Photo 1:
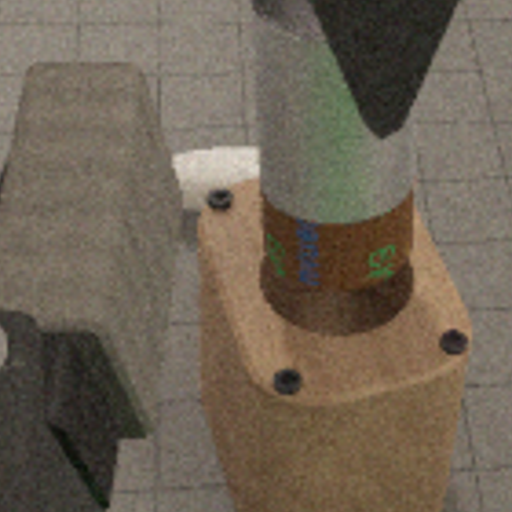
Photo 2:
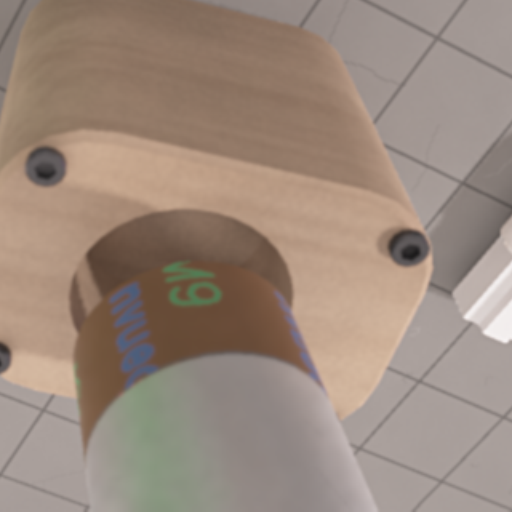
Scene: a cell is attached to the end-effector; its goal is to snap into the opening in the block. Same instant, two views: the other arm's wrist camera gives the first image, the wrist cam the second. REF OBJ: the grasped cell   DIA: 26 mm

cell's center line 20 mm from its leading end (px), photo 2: (224, 493)
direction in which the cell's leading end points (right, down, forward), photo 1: [-0.04, 0.83, 0.55]
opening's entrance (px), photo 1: (337, 275)
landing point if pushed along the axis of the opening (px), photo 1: (335, 277)
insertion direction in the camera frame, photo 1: [-0.11, 0.77, 0.63]
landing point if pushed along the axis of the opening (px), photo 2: (180, 299)

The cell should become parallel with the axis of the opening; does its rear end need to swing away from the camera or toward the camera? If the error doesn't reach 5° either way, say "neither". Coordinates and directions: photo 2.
neither
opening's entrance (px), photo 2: (181, 302)
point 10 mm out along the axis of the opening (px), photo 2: (186, 359)
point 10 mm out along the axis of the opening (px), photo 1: (340, 236)
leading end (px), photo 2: (184, 350)
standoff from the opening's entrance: 9 mm
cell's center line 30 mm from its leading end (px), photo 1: (335, 100)
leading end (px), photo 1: (338, 242)

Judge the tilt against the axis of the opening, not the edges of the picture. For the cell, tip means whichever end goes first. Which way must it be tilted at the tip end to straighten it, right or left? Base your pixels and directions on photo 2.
right

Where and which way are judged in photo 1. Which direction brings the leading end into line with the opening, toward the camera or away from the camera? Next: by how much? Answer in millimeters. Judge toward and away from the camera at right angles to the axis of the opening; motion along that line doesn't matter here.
0 mm
